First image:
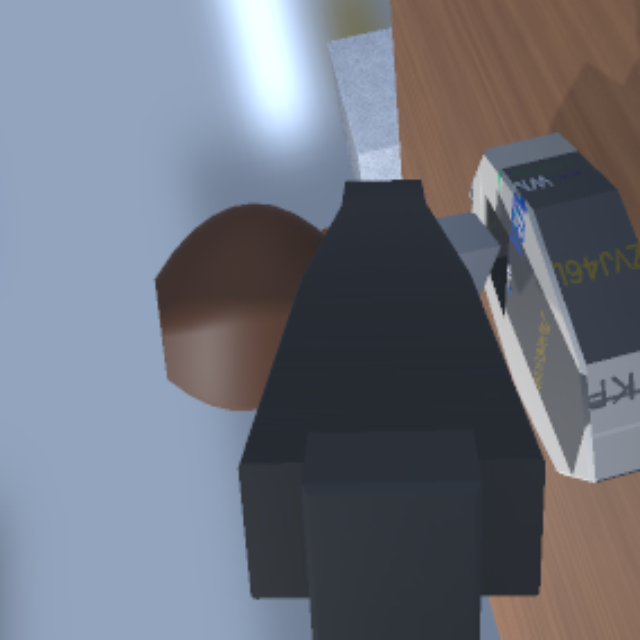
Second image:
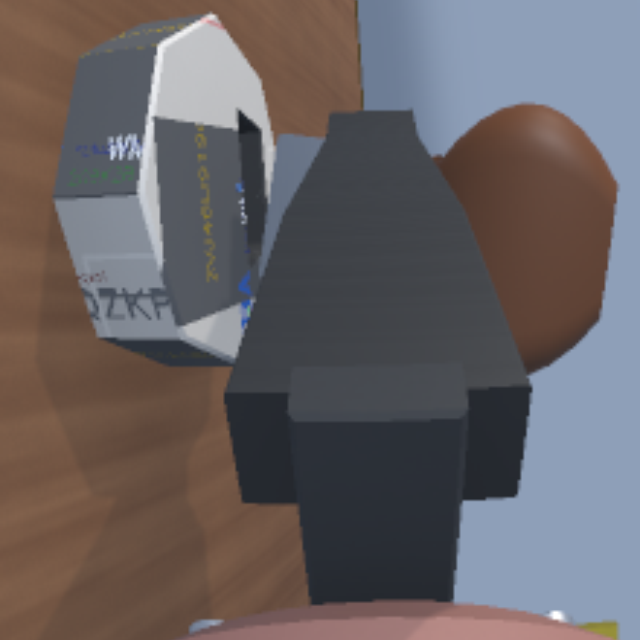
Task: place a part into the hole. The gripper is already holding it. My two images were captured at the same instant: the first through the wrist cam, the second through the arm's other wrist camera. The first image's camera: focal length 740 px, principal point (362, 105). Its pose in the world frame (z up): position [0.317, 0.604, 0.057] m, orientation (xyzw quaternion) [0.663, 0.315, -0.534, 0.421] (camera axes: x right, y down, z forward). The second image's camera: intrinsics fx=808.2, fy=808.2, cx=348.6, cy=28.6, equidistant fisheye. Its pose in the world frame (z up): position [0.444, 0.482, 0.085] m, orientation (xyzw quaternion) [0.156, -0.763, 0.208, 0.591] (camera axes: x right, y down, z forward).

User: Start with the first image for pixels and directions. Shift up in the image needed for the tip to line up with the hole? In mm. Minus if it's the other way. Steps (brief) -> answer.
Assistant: Tip at (474, 265), hole at (495, 254)
Gap along the axis ≈ 7.1 mm
Pushed straight in, it lands at (502, 258)
Its miss has a component of 5.4 px down in the image
Scale that way ≈ 4.18 px/mm
Offset = 5.4 / 4.18 = 1.3 mm
Final answer: 1.3
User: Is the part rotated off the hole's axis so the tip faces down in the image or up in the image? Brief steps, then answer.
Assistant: Tip at (474, 265)
50 mm back along its center line: (269, 307)
If it were straight, that would be at (270, 315)
The difference has a component of 7.1 px up in the image
At about 4.51 px/mm, that's 7.1 / 4.51 = 1.6 mm
Its tail end leans asin(1.6 / 50) = 2° that way, so its tip points down in the image
Final answer: Down
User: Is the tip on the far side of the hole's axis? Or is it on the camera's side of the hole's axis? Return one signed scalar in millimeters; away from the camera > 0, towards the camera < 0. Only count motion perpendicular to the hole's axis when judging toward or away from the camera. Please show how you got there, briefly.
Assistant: The first image: tip at (474, 265), hole at (495, 254)
The second image: tip at (279, 206), hole at (254, 187)
Let g be the gap along the axis, d the offset away from the first image's camera, and s the offset downward in the first image
s ≈ 1.3 mm
In the first image it looks 5.7 mm out along the axis: 0.98 g + 0.2 d = 5.7
In the second image it looks 4.8 mm across the axis (down is positive): -0.84 d - 0.54 s = 4.8
Solving: g = 7.2 mm, d = -6.6 mm
Final answer: -6.6
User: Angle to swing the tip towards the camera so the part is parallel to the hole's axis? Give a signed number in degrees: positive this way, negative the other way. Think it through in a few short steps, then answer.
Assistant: If it were straight, the part would be seen about 80° from end-on
It's seen about 66° from end-on
Its tail end leans 80 - 66 = 14° towards the camera, so its tip points away from the camera
Final answer: 14
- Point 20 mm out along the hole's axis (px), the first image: (418, 273)
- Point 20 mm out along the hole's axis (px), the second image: (337, 180)
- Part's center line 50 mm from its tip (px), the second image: (498, 239)
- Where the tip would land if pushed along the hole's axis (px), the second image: (249, 208)
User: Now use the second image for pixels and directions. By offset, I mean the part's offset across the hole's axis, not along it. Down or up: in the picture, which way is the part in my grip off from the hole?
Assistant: down
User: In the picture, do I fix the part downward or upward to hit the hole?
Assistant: Fix it upward in the picture.
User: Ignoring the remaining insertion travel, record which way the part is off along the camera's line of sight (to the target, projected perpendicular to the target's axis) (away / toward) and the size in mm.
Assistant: Toward, 4.5 mm
